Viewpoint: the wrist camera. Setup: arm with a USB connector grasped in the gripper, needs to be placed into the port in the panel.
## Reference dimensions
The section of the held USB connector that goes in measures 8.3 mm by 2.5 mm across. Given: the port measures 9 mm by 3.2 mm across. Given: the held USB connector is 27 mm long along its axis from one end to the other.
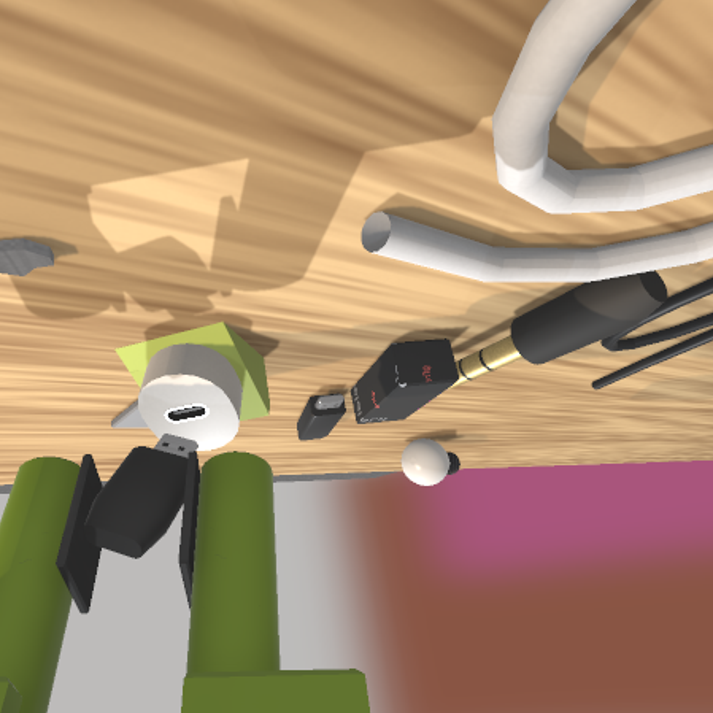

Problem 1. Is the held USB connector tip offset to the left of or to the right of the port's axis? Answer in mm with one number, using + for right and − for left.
0

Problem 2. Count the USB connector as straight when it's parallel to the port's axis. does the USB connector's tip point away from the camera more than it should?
yes

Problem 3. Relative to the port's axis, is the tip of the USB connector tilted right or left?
right

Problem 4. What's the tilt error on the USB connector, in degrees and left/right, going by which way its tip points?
17.7° right

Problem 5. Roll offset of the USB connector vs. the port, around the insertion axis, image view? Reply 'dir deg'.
cw 18.2

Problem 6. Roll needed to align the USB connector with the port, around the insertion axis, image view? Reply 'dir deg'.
ccw 18.2

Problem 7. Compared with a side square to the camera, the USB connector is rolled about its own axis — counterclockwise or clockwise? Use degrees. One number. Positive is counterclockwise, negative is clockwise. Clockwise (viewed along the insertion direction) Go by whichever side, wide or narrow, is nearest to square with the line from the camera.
+28.7

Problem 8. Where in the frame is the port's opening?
(186, 413)

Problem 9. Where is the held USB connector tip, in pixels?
(181, 440)

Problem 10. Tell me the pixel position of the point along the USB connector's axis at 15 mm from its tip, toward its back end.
(146, 491)

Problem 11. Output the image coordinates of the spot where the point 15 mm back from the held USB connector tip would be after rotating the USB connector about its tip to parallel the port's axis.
(168, 501)

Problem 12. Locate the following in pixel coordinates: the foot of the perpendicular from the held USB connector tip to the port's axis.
(181, 440)

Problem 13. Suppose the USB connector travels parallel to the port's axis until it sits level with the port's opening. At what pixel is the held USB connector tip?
(186, 413)
